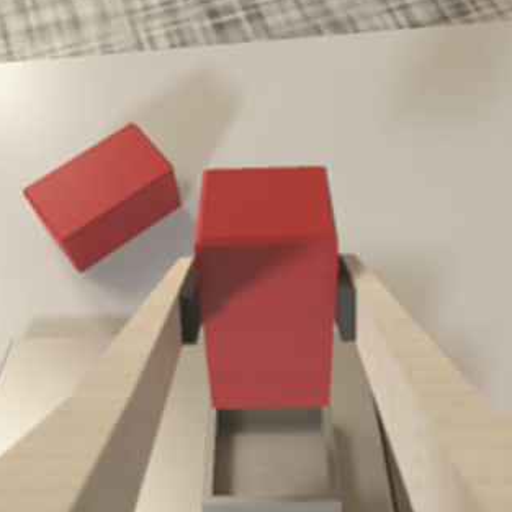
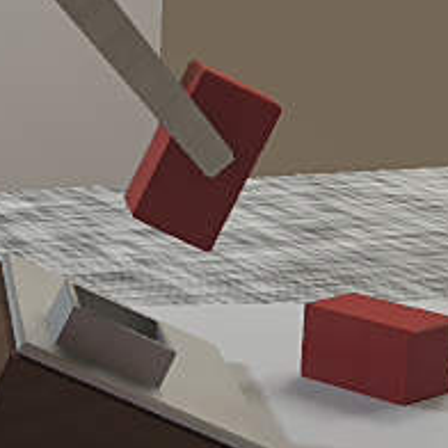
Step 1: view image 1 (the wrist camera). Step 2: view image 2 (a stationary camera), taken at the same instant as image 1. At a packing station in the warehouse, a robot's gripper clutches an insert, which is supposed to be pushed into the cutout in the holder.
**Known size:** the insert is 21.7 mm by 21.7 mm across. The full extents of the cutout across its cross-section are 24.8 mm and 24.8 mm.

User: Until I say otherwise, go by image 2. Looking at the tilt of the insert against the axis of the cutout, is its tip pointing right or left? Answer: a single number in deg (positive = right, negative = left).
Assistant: 0

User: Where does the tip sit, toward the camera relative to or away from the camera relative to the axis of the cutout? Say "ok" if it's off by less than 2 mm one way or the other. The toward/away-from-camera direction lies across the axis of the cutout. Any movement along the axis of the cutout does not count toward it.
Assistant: ok

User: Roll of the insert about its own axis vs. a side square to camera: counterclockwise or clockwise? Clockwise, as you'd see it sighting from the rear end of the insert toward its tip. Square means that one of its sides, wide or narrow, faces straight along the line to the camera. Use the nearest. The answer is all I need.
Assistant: Counterclockwise

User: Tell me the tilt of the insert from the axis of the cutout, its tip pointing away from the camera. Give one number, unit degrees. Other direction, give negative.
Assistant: 0

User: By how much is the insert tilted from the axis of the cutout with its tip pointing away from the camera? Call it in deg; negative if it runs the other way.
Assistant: 0

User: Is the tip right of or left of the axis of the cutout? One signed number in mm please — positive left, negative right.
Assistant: -0.3
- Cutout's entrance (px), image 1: (269, 444)
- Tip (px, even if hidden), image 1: (269, 366)
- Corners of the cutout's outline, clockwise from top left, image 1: (216, 401), (321, 398), (331, 494), (211, 496)
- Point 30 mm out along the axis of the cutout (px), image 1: (267, 350)
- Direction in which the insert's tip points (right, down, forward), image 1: [0.03, 0.79, 0.62]
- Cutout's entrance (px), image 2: (120, 314)
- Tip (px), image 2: (164, 227)
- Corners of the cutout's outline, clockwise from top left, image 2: (72, 283), (157, 321), (169, 347), (80, 307)
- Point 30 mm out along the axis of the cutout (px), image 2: (172, 208)
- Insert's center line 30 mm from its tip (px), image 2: (219, 117)
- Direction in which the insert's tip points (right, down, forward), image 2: [-0.43, 0.86, 0.27]
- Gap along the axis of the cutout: 25.0 mm
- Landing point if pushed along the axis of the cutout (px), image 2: (121, 315)
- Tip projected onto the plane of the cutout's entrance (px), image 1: (271, 443)
